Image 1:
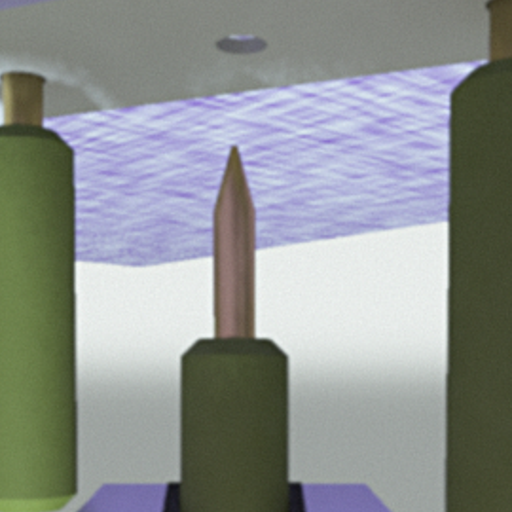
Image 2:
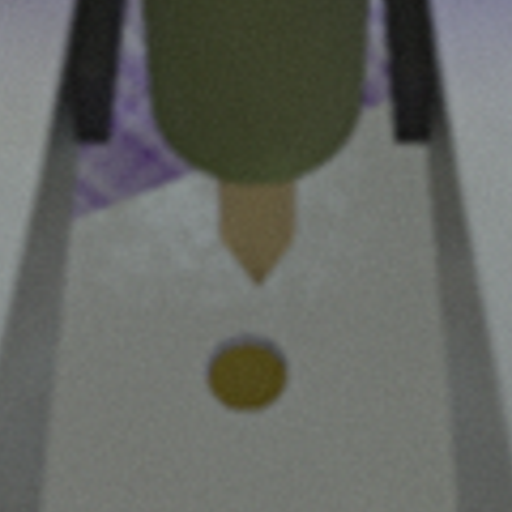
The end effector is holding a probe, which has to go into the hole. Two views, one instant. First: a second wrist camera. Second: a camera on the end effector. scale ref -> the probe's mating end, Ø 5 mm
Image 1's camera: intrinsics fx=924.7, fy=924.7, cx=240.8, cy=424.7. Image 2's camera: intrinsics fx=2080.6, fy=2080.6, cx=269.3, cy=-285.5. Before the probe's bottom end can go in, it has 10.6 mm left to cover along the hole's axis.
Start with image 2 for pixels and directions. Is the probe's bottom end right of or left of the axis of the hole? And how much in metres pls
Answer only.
0.0008 m right
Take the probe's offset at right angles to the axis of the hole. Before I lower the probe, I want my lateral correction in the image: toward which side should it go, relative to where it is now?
The left.
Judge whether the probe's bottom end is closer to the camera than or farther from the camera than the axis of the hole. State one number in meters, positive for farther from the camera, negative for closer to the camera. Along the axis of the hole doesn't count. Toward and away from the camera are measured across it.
+0.0015
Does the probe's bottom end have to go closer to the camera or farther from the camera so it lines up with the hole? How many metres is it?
0.0015 m closer
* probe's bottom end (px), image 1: (234, 145)
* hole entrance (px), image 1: (241, 45)
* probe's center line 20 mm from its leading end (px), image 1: (234, 323)
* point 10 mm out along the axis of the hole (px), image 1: (241, 136)
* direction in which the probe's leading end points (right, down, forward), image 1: [0.00, -1.00, -0.05]
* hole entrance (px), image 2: (247, 372)
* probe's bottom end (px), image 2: (258, 281)
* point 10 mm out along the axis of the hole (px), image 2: (246, 306)
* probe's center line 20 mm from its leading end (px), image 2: (256, 123)
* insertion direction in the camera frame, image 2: [0.00, 0.67, 0.74]
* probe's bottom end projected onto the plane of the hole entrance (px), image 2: (258, 351)
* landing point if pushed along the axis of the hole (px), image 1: (234, 50)
